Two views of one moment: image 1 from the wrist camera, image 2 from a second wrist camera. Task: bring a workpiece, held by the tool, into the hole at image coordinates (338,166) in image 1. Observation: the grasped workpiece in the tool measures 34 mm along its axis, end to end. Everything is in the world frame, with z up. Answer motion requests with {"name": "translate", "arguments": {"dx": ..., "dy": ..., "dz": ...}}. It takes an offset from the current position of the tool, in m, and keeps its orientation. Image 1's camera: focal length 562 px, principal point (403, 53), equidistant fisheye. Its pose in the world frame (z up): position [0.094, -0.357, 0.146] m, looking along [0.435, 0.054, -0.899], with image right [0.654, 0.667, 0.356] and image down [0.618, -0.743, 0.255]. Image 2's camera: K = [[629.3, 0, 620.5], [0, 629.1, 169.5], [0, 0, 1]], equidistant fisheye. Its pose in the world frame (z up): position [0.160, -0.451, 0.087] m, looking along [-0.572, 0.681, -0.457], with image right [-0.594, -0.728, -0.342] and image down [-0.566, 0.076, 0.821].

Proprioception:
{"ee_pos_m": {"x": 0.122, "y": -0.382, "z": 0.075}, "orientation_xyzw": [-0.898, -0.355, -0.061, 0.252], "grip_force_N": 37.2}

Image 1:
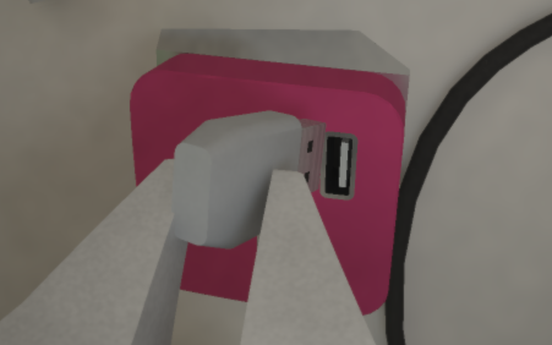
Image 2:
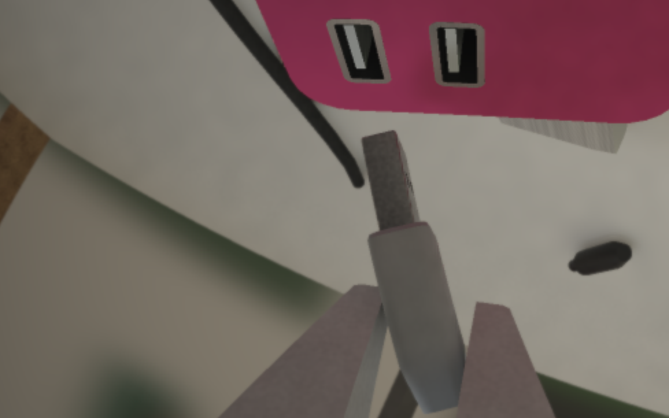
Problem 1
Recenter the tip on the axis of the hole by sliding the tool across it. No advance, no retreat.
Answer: {"name": "translate", "arguments": {"dx": 0.007, "dy": -0.003, "dz": 0.001}}

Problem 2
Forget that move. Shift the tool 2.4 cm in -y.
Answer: {"name": "translate", "arguments": {"dx": 0.000, "dy": -0.024, "dz": 0.000}}
